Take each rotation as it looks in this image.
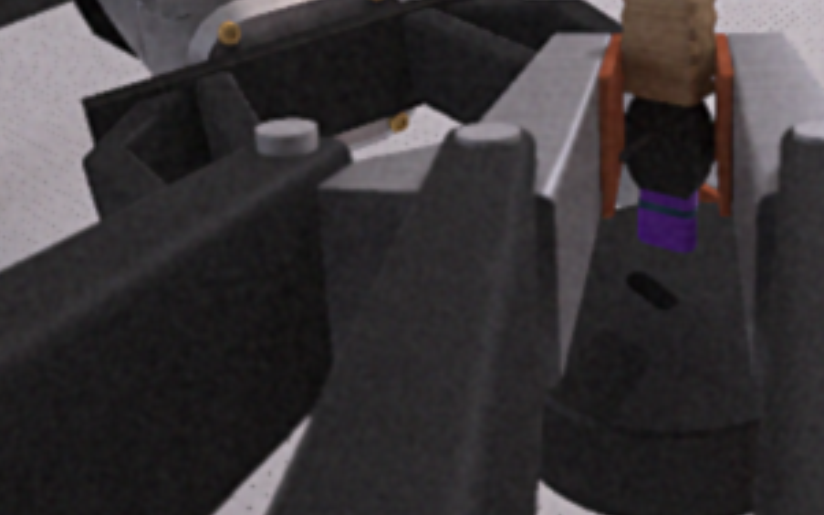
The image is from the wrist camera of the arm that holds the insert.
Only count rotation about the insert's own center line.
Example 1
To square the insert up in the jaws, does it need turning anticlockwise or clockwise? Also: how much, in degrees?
anticlockwise, 29°
